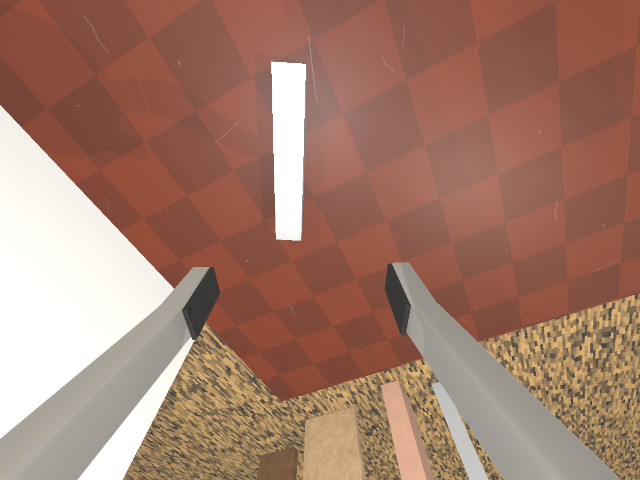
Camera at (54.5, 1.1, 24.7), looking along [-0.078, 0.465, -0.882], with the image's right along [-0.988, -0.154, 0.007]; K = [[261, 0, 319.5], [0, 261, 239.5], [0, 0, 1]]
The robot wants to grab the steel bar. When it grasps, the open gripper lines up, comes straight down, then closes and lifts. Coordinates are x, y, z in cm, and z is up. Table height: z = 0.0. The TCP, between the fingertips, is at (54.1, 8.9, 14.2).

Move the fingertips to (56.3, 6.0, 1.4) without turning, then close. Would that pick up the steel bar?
Yes.
